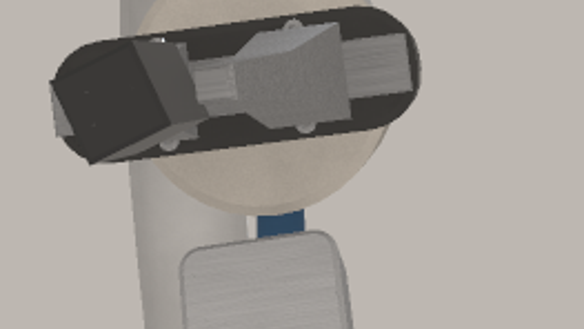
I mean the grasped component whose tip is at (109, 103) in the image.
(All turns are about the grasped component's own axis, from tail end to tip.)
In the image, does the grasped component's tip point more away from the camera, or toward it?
Toward
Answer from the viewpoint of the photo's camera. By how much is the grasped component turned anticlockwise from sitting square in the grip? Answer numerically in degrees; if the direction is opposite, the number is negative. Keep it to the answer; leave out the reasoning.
+18
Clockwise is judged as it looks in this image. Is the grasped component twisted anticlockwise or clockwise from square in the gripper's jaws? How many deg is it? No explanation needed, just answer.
Anticlockwise, 18°
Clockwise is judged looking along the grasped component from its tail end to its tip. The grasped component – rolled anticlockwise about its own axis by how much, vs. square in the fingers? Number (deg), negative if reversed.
-18
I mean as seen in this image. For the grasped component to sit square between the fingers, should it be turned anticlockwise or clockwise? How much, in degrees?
Clockwise, 18°
